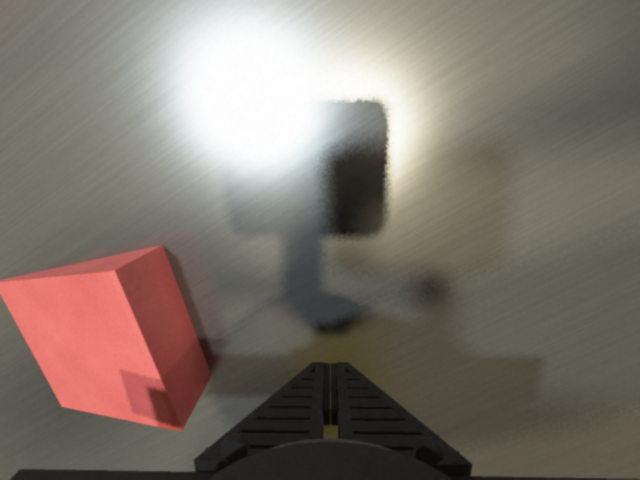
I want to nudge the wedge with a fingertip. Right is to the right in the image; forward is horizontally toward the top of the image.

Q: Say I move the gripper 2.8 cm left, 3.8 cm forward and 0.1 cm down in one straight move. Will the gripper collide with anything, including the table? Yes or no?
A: No

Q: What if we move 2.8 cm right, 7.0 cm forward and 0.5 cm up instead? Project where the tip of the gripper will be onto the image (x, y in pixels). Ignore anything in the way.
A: [439, 158]

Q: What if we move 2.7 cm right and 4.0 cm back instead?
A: [401, 460]

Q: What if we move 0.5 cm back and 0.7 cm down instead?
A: [330, 368]
